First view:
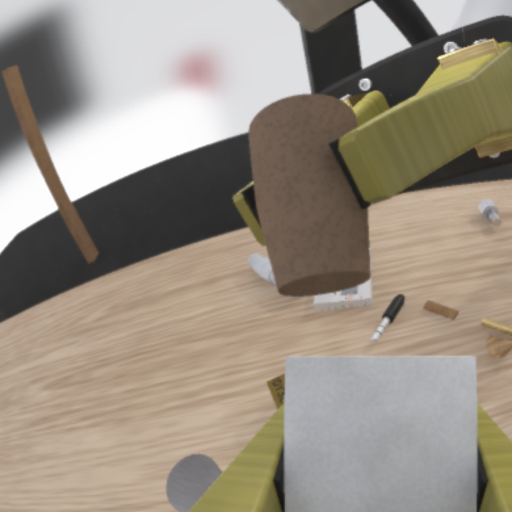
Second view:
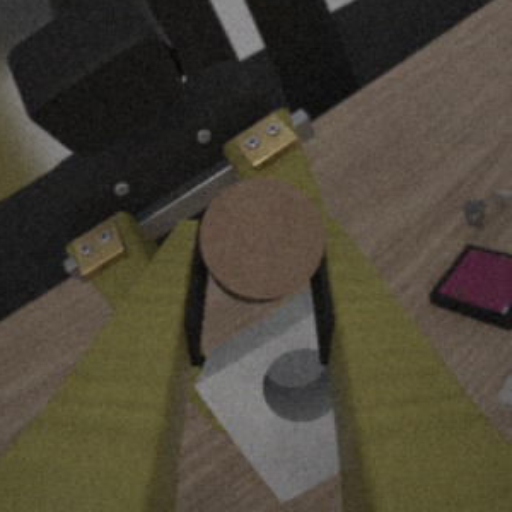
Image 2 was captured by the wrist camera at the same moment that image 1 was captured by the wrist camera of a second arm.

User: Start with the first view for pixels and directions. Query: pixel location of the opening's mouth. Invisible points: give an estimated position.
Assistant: (368, 365)

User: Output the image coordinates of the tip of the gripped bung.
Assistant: (324, 284)

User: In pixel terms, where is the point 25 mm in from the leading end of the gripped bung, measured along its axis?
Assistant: (305, 147)

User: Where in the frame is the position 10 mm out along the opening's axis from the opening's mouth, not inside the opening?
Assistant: (369, 322)

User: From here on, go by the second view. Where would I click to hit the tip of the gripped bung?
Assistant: (251, 268)

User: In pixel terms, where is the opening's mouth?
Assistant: (302, 386)

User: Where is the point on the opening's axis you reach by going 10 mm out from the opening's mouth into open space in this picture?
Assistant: (307, 399)

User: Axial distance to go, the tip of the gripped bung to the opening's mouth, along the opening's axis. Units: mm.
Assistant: 8.5 mm

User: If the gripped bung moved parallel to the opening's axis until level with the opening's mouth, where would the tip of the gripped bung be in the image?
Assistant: (252, 266)

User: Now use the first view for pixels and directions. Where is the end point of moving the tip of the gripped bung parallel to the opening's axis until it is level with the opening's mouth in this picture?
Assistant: (322, 339)

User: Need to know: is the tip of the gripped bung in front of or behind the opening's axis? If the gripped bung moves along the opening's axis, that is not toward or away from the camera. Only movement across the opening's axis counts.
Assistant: in front

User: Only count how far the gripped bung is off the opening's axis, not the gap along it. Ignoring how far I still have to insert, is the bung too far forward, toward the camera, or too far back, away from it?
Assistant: It's too far forward.

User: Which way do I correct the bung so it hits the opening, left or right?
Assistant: right

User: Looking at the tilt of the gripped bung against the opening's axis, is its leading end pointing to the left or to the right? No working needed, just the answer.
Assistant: right

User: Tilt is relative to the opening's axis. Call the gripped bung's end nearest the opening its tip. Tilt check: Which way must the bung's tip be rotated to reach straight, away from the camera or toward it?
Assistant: The tip must be rotated 7° toward the camera.

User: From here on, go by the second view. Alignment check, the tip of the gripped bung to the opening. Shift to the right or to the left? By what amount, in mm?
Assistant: right, 11.7 mm

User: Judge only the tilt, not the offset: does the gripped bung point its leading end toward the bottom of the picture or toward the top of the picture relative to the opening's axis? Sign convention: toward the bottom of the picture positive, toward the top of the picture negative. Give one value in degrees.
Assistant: 12

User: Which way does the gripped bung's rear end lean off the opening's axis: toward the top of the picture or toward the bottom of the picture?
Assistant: up
